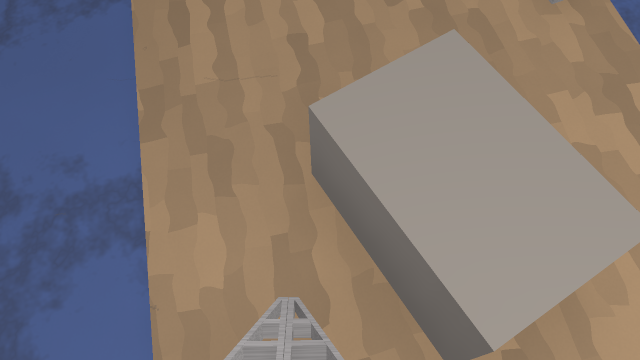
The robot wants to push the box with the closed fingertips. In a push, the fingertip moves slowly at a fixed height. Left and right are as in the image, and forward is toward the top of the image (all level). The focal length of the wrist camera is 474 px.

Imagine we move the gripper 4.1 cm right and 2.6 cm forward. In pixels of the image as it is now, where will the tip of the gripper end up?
(416, 223)

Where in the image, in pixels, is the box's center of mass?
(451, 196)

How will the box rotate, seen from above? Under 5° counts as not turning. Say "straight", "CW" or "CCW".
straight

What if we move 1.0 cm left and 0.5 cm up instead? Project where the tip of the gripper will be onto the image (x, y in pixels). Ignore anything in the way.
(254, 299)
